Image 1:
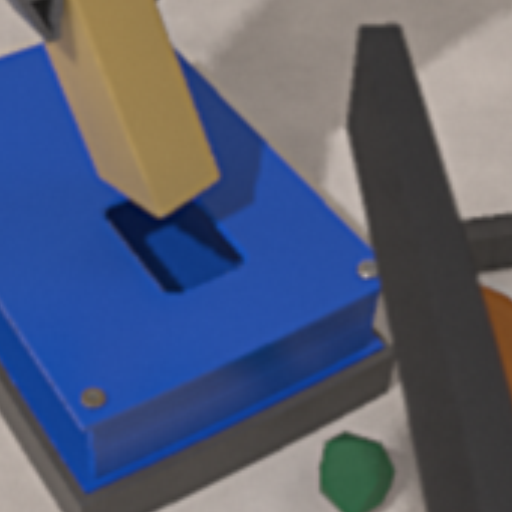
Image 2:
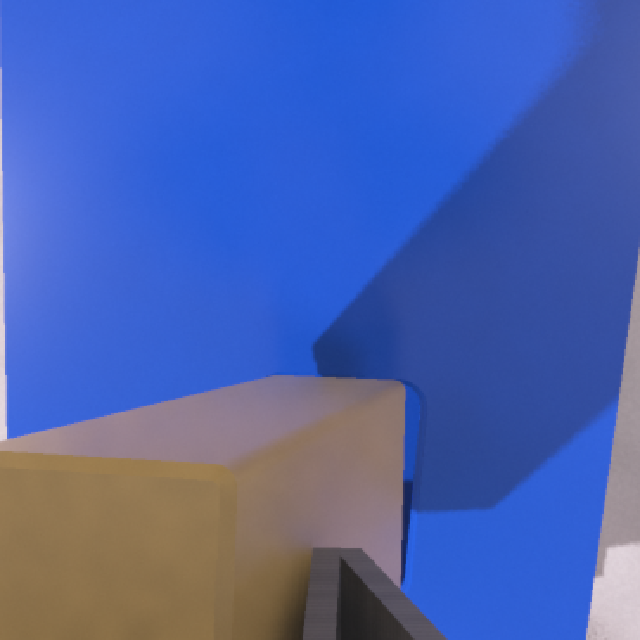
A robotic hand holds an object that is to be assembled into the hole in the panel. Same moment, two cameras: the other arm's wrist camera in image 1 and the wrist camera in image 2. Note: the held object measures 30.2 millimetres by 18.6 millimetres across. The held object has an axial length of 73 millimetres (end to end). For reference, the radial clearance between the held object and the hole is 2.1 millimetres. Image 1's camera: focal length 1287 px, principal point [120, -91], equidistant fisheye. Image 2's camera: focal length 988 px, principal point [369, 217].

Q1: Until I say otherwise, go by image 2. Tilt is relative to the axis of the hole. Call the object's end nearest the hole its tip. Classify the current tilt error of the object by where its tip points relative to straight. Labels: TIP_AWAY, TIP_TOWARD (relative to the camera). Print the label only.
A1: TIP_AWAY
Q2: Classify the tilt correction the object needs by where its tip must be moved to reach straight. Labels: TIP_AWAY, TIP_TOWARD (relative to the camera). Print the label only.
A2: TIP_TOWARD
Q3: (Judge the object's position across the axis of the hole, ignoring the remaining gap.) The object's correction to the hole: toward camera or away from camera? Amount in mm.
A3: Away from camera, 7.1 mm.
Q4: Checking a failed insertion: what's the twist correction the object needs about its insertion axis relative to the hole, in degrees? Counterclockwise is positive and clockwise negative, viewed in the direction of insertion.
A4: -4.0°
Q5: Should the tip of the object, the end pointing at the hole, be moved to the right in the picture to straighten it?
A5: No
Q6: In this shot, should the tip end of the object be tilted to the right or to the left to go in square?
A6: It should be tilted to the left.
